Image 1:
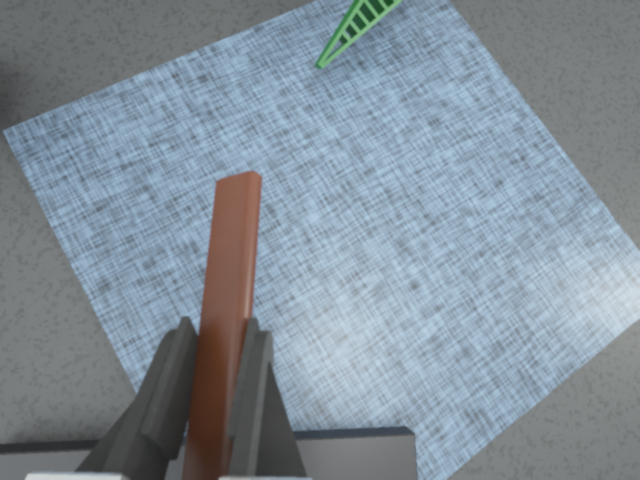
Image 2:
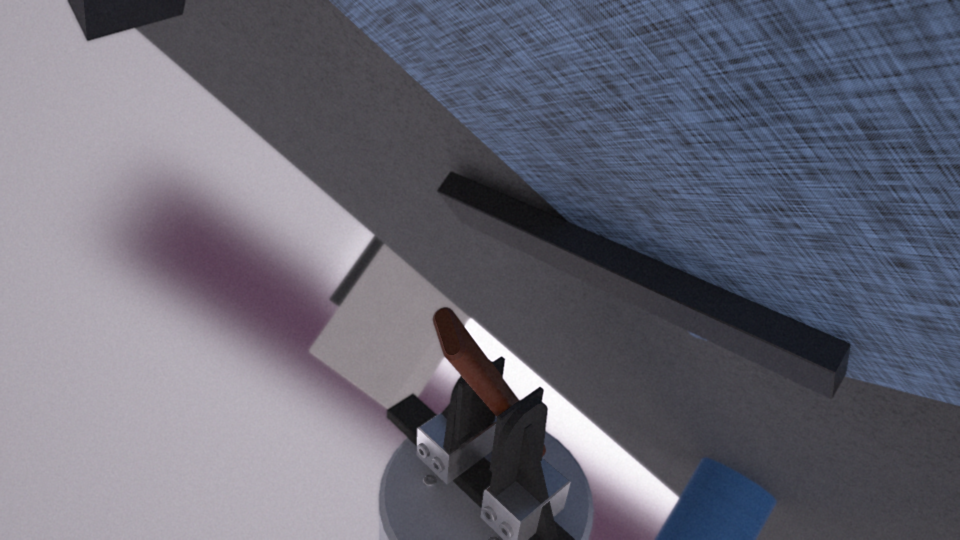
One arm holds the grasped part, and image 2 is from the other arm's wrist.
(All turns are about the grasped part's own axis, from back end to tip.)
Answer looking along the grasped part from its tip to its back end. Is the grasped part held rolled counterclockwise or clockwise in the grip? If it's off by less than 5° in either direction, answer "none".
Clockwise
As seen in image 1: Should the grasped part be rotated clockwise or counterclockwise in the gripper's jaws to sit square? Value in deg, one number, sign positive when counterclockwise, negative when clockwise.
-28
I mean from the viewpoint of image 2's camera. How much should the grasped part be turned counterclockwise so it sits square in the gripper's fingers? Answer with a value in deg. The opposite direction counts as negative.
+28
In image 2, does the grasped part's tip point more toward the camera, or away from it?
Toward
